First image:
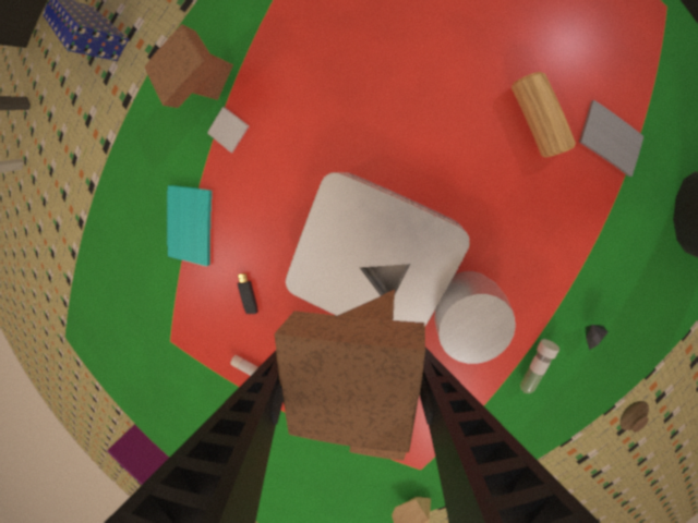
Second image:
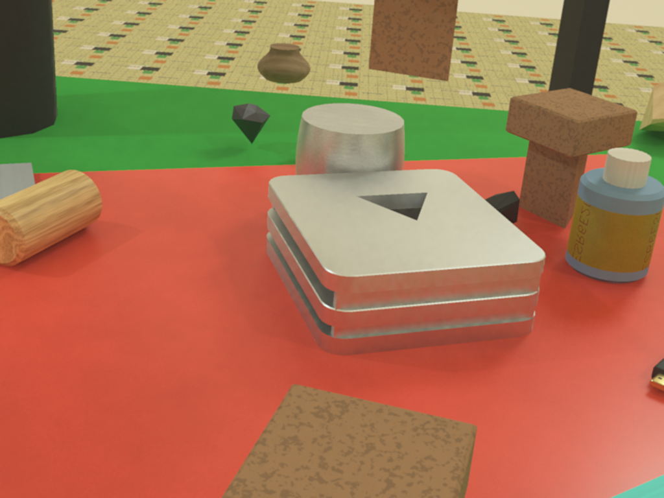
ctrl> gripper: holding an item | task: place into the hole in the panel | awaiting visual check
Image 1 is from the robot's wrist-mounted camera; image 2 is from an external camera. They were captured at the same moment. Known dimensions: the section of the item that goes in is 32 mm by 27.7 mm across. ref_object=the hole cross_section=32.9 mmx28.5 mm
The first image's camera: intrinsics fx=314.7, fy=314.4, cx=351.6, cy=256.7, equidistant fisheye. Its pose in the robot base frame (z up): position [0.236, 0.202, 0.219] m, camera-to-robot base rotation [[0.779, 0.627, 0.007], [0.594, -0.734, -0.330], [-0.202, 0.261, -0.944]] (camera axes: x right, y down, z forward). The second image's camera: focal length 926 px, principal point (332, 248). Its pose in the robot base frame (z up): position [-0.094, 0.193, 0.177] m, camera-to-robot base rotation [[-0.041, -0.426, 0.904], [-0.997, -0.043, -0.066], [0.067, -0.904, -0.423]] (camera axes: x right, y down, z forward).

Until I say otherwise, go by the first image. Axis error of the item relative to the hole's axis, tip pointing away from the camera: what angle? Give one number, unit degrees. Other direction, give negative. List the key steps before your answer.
If it were straight, the item would be seen about 28° from end-on
It's seen about 28° from end-on
Its tail end leans 28 - 28 = 0°
=> 0
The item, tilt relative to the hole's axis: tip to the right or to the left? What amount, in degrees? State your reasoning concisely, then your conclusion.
Tip at (373, 319)
50 mm back along its center line: (351, 386)
If it were straight, that would be at (351, 386)
The difference has a component of 0.0 px to the right
At about 3.05 px/mm, that's 0.0 / 3.05 = 0.0 mm
Its tail end leans asin(0.0 / 50) = 0° that way
=> 0°
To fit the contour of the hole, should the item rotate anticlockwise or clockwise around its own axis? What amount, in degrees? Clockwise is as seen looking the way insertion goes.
22° clockwise
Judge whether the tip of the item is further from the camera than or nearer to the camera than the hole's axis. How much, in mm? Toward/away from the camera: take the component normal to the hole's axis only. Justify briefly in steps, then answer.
The first image: tip at (373, 319), hole at (386, 280)
The second image: tip at (414, 70), hole at (400, 202)
Let g be the gap along the axis, d the offset away from the first image's camera, and s the offset to the right in the first image
s ≈ 0.0 mm
In the first image it looks 19.4 mm out along the axis: 0.34 g + 0.94 d = 19.4
In the second image it looks 52.4 mm out along the axis: 0.93 g + 0.2 d + 0.32 s = 52.4
Solving: g = 56.3 mm, d = 0.3 mm
=> 0.3 mm further
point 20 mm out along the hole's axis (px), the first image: (382, 291)
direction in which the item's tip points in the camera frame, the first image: [0.20, -0.26, 0.94]
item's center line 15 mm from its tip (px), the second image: (418, 31)
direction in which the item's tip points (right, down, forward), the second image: [-0.07, 0.90, 0.42]
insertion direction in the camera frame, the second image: [-0.07, 0.90, 0.42]
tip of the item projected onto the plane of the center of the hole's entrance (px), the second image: (400, 202)
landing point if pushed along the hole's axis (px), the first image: (385, 280)
